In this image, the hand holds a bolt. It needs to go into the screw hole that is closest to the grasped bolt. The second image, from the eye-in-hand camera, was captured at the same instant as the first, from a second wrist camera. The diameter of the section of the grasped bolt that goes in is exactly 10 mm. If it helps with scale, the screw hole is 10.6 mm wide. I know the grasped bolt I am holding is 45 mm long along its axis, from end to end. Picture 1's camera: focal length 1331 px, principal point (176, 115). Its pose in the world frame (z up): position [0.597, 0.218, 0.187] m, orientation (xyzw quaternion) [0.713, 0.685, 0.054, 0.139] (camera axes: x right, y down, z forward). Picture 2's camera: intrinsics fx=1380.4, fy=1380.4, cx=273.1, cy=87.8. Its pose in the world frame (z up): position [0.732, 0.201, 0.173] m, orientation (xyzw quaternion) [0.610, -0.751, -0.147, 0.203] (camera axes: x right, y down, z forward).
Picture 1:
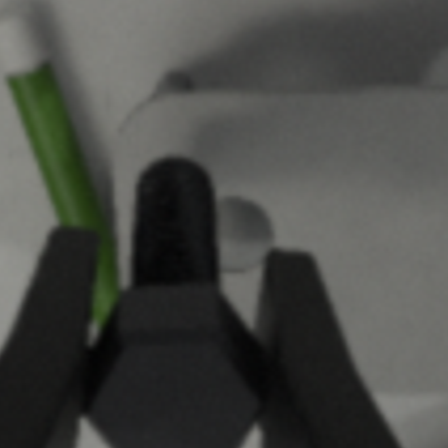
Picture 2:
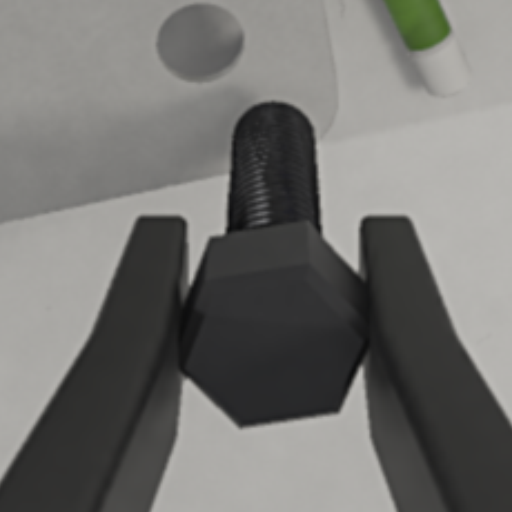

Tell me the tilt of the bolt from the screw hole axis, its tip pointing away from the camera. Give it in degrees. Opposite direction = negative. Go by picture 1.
-5
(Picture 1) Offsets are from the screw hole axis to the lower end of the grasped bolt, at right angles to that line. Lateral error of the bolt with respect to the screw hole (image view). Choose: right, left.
Left
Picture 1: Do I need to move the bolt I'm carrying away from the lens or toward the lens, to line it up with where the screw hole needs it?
I need to move it away from the lens.
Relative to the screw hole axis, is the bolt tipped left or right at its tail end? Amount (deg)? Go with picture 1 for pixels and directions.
8 degrees right
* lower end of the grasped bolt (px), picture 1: (174, 191)
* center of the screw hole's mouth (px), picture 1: (233, 235)
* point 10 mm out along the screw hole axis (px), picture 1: (227, 264)
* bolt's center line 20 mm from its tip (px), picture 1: (174, 272)
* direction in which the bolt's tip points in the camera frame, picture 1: [0.00, -0.38, 0.92]
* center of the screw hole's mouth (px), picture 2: (200, 43)
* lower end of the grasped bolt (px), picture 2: (273, 137)
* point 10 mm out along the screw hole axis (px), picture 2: (207, 82)
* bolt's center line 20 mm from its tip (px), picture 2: (273, 218)
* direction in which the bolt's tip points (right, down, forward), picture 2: [0.00, -0.38, 0.92]
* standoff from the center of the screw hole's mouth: 9 mm
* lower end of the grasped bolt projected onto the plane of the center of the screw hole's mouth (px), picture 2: (264, 99)
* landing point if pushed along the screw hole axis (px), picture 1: (183, 167)
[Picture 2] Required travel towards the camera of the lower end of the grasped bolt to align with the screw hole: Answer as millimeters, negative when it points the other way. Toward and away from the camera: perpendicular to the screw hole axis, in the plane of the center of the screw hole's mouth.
+9
